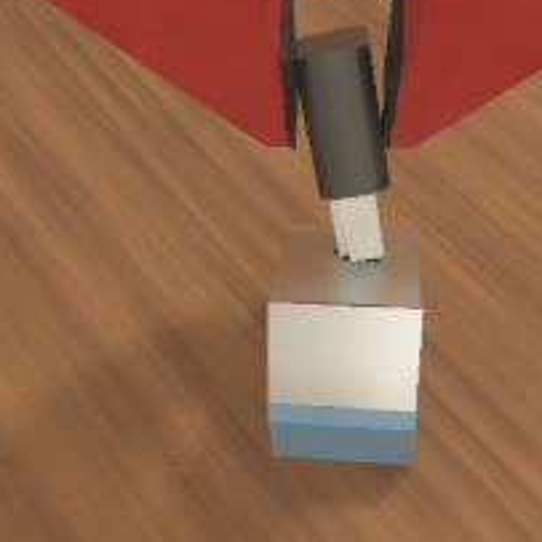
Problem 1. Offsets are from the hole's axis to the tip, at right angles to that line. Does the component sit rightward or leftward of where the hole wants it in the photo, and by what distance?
Rightward, 0.9 mm

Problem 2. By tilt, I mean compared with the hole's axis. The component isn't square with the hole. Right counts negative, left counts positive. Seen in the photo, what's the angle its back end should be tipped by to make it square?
-11°

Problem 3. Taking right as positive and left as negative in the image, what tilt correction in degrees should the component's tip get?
-11°

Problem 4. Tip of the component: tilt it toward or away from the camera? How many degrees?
Toward, 5°

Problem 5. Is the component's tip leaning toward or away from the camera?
It's leaning away from the camera.

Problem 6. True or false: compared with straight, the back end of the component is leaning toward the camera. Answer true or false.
true
